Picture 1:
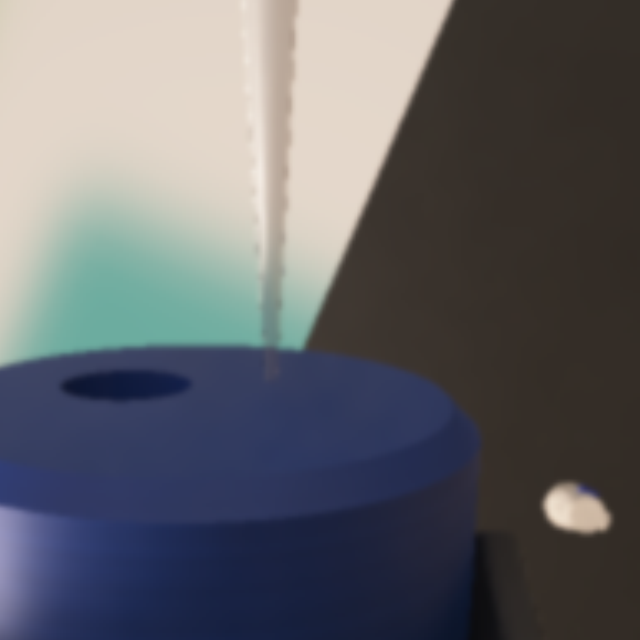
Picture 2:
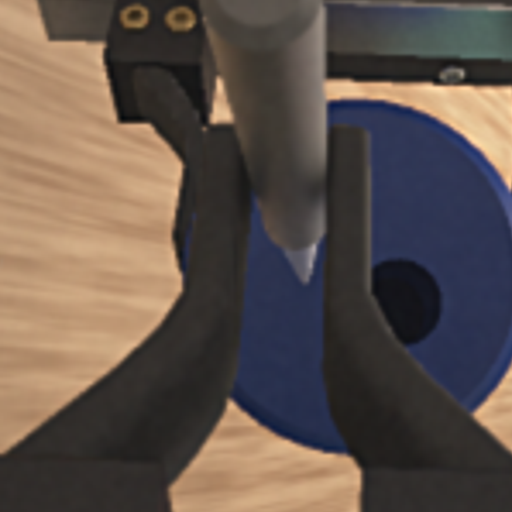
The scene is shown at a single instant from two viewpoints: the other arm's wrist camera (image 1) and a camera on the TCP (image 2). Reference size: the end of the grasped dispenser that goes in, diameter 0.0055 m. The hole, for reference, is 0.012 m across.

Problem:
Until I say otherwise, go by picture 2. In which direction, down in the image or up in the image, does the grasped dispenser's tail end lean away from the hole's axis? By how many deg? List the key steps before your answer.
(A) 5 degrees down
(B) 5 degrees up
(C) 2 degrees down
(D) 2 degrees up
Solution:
Tip at (305, 280)
50 mm back along its center line: (293, 205)
If it were straight, that would be at (282, 248)
The difference has a component of 43.7 px up in the image
At about 10.28 px/mm, that's 43.7 / 10.28 = 4.3 mm
Its tail end leans asin(4.3 / 50) = 5° that way, so its tip points down in the image
Final answer: B

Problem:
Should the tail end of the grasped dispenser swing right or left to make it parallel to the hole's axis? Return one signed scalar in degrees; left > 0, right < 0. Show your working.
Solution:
Tip at (305, 280)
50 mm back along its center line: (293, 205)
If it were straight, that would be at (282, 248)
The difference has a component of 10.3 px right
At about 10.16 px/mm, that's 10.3 / 10.16 = 1.0 mm
Its tail end leans asin(1.0 / 50) = 1° that way, so its tip points left
Final answer: 1

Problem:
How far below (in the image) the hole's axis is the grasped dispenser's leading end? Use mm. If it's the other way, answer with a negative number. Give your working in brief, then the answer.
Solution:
Tip at (305, 280), hole at (398, 302)
Gap along the axis ≈ 1.0 mm
Pushed straight in, it lands at (305, 280)
Its miss has a component of 21.9 px up in the image
Scale that way ≈ 7.32 px/mm
Offset = 21.9 / 7.32 = 3.0 mm
Final answer: -3.0
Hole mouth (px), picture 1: (126, 384)
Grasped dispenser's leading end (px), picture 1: (271, 379)
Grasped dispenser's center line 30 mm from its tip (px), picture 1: (269, 21)
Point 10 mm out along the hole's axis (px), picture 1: (123, 275)
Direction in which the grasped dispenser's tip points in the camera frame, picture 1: [0.02, 0.94, 0.35]
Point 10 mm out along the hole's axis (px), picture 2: (401, 299)
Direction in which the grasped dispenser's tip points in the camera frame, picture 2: [0.02, 0.36, 0.93]
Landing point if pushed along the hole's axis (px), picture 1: (271, 390)
